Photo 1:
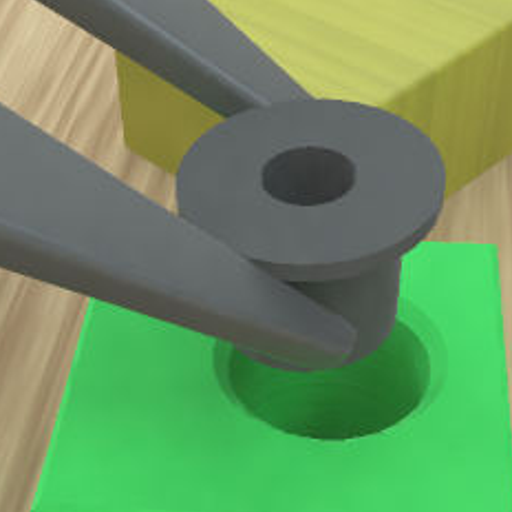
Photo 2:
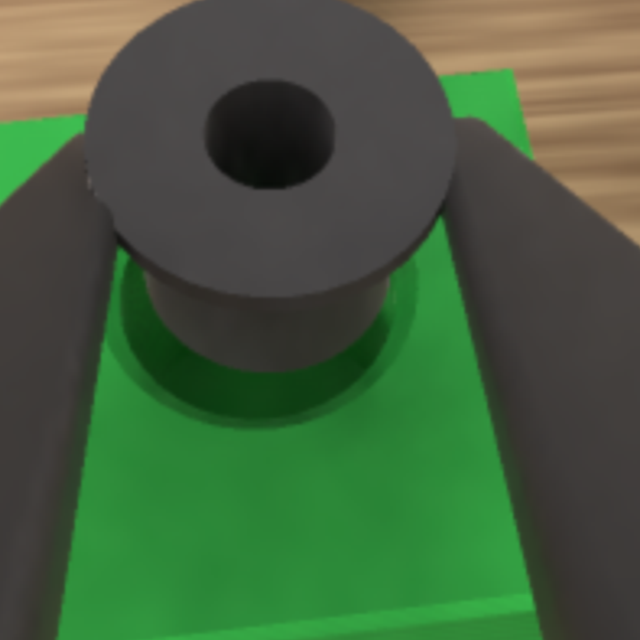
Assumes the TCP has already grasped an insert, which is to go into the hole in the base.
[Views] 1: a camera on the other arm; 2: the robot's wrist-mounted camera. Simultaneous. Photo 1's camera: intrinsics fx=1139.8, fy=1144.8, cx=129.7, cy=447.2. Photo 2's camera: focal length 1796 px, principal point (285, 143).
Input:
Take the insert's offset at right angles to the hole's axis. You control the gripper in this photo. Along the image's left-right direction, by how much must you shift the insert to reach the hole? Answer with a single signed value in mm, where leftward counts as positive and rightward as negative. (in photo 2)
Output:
+0.9 mm
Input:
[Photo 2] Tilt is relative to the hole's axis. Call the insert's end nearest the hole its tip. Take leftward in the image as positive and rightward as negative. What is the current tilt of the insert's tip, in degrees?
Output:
2.1°
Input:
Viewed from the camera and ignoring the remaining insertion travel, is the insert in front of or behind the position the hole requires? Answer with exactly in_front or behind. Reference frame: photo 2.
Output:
in_front
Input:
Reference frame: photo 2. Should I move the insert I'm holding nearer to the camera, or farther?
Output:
I should move it farther.
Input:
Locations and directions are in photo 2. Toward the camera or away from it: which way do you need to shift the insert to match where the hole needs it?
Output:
Away
